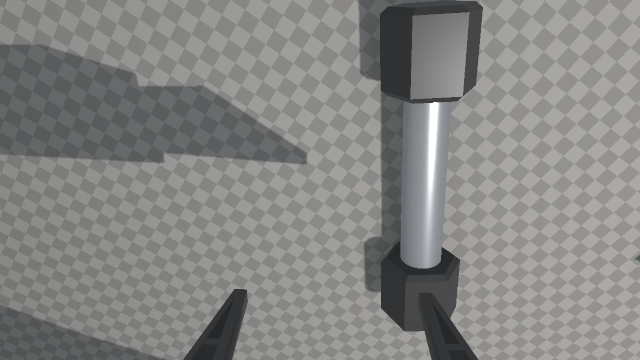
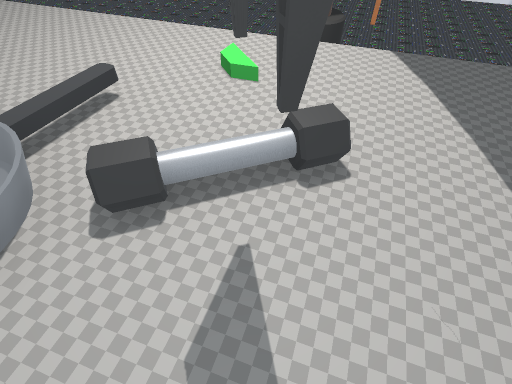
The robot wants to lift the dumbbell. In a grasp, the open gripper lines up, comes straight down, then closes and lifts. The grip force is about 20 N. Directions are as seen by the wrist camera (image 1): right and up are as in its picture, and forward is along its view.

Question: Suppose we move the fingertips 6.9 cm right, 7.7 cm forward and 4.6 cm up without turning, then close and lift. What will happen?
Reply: It's held firmly, and lifts cleanly.

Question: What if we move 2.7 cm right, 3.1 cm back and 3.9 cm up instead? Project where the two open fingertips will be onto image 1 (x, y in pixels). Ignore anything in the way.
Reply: [315, 199] and [526, 202]

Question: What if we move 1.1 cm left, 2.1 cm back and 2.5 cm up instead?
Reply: [206, 239] and [401, 242]

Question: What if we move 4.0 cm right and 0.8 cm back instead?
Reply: [350, 300] and [531, 304]
